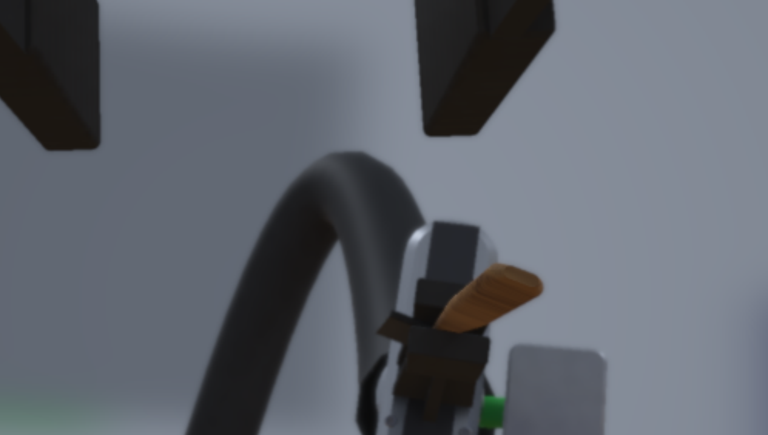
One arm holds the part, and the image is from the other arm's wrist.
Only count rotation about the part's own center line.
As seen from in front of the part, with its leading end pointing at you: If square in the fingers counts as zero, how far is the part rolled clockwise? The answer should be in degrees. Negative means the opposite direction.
11

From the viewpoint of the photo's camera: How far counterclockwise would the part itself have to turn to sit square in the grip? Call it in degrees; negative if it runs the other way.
11
